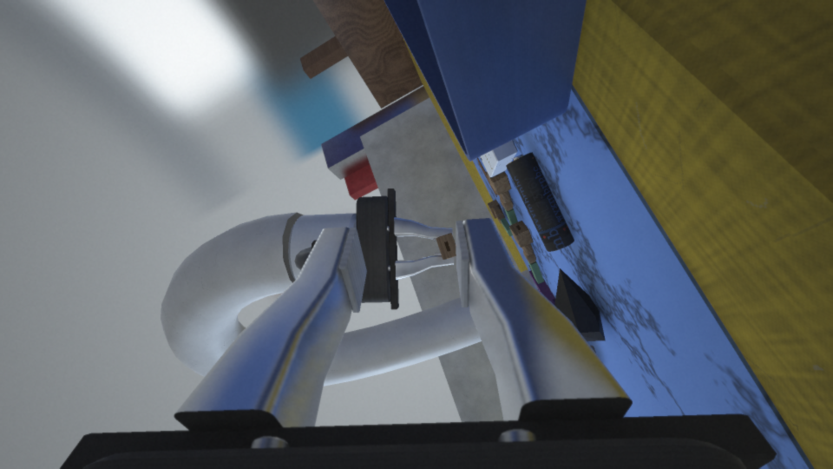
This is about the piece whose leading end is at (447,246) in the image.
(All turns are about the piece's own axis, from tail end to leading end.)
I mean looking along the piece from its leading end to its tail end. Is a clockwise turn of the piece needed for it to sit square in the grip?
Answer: Yes
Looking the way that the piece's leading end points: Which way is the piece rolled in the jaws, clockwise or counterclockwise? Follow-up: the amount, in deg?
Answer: Clockwise, 17 deg
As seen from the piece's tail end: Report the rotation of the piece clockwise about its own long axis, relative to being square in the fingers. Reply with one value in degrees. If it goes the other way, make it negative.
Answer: 17
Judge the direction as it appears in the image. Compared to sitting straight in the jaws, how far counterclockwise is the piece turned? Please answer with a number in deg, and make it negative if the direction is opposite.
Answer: 17
